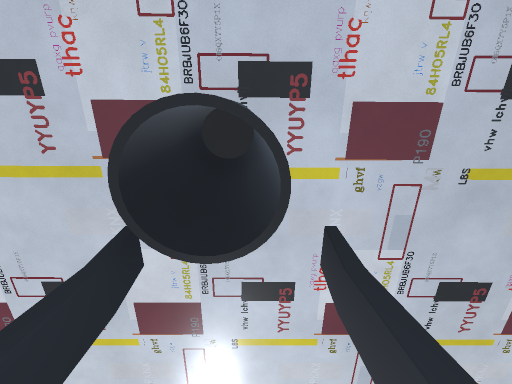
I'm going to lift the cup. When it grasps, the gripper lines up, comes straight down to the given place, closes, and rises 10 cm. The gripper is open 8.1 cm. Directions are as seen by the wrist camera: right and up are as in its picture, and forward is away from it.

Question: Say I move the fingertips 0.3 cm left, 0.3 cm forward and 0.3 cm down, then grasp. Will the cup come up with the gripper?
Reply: No.

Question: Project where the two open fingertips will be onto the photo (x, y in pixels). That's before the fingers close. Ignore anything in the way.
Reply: (137, 252) and (314, 252)
